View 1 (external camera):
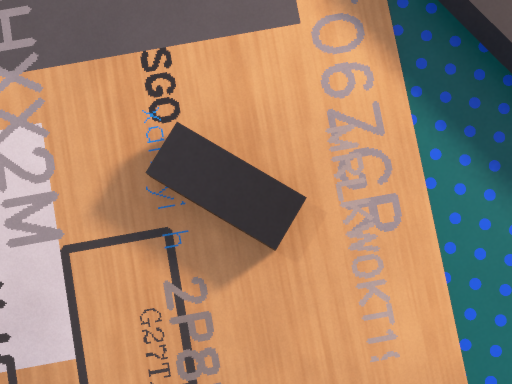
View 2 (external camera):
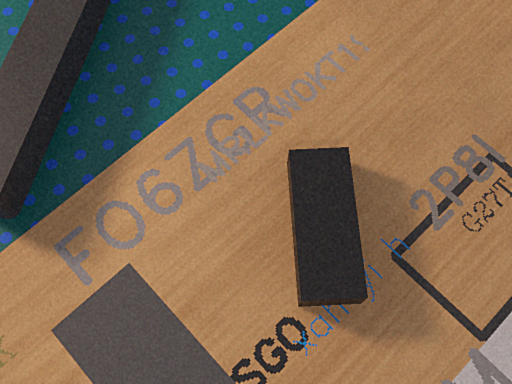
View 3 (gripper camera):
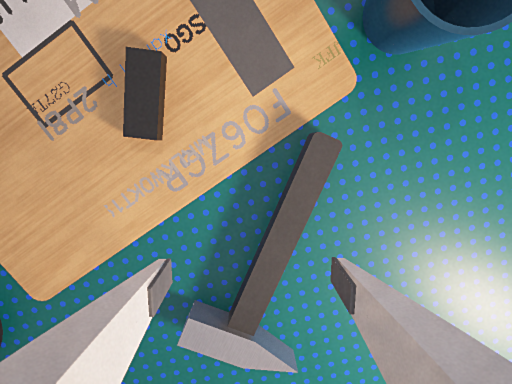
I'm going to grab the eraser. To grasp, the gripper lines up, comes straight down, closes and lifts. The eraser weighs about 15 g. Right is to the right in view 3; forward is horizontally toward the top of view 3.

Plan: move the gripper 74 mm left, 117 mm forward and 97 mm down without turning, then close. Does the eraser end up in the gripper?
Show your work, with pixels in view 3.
Open fingertips: (91, 48) and (191, 49)
Their height above the table: 8 mm
Way in: clear.
The fingers overlap it by 5 mm from their tips.
Width at the pads: 23 mm
Once gripped, the pads press on it head-on.
Weight: about 15 g
Center of mass: (145, 96), 29 mm horizontally from the middle of where it's gripped
The pads can hold that.
Answer: Yes.
